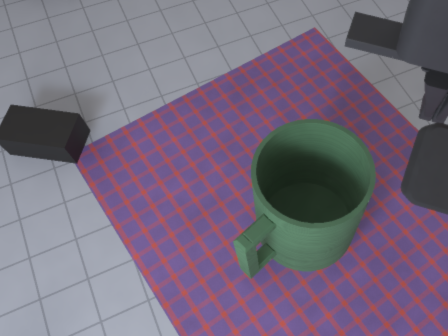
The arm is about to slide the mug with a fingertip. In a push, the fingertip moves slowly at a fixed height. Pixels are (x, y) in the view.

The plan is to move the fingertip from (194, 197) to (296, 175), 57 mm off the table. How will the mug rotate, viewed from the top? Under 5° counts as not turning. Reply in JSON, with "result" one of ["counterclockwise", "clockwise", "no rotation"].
{"result": "clockwise"}
